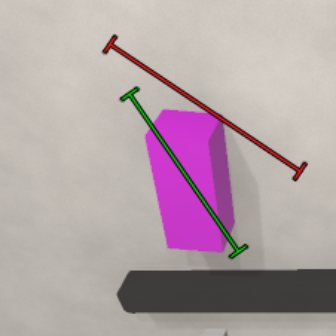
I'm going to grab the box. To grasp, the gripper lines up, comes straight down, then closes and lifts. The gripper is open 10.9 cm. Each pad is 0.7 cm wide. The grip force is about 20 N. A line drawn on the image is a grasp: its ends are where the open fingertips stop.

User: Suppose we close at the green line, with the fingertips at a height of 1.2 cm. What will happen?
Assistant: It's held firmly, and lifts cleanly.
